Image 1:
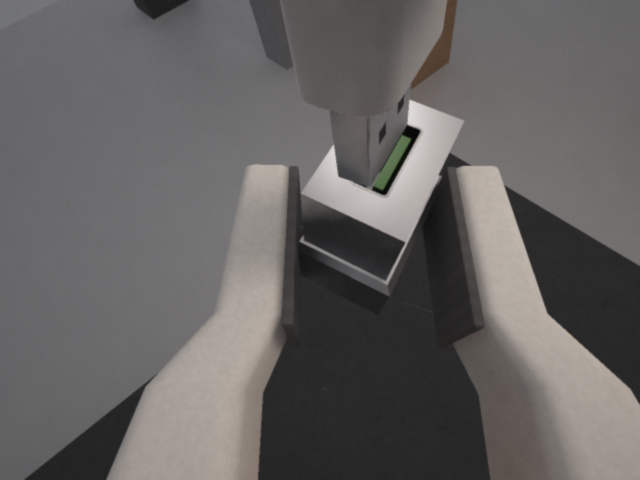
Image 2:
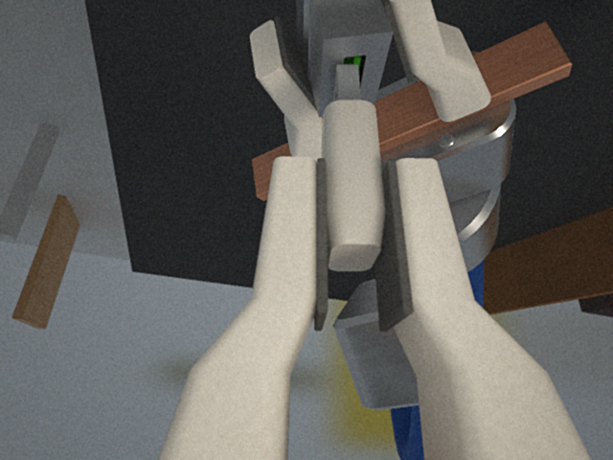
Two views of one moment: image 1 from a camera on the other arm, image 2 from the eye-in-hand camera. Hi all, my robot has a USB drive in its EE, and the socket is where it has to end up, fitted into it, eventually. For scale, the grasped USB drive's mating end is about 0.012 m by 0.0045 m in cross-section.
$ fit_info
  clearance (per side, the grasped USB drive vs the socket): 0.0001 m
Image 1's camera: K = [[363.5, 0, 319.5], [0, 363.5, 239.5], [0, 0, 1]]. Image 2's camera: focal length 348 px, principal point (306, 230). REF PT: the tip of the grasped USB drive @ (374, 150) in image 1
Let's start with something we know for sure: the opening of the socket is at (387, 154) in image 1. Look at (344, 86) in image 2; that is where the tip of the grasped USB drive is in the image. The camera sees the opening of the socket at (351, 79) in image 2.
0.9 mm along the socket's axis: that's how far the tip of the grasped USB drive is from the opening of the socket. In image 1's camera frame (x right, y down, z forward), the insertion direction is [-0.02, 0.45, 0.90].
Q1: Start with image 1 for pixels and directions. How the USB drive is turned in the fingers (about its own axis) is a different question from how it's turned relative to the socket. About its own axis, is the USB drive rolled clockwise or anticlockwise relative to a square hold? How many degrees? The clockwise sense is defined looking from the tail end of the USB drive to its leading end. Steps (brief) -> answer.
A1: Across its leading end, its midline runs from (358, 145) to (390, 154)
Square in the fingers, that would run from (358, 145) to (390, 154)
So it's rolled about 0°
Answer: 0 deg
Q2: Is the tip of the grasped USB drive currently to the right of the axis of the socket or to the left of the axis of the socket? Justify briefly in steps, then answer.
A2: Leading end at (374, 150), socket at (387, 154)
Gap along the axis ≈ 0.9 mm
Pushed straight in, it lands at (372, 154)
Its miss has a component of 14.3 px to the left
Scale that way ≈ 7.69 px/mm
Offset = 14.3 / 7.69 = 1.9 mm
Answer: Left
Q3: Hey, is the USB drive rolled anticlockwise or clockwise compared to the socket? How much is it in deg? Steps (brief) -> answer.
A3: Across its leading end, its midline runs from (358, 145) to (390, 154)
Matched to the socket, that would run from (358, 145) to (390, 154)
So it's rolled about 0°
Answer: 0 deg
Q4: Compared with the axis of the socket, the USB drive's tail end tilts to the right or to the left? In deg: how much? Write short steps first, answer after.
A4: Leading end at (374, 150)
10 mm back along its center line: (373, 80)
If it were straight, that would be at (388, 85)
The difference has a component of 16.3 px to the left
At about 9.57 px/mm, that's 16.3 / 9.57 = 1.7 mm
Its tail end leans asin(1.7 / 10) = 10° that way, so its leading end points to the right
Answer: Left, 10 deg
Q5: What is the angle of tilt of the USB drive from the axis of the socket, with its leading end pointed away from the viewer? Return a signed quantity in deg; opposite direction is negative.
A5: -3
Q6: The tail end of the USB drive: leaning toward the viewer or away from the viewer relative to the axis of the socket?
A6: Away
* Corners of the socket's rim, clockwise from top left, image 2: (343, 57), (366, 54), (358, 99), (338, 101)
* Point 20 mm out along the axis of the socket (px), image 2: (373, 153)
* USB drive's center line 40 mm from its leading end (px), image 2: (352, 255)
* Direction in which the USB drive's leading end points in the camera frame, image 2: [0.01, -0.91, 0.42]
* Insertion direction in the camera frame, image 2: [-0.17, -0.90, 0.40]
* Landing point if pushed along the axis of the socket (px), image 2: (343, 83)
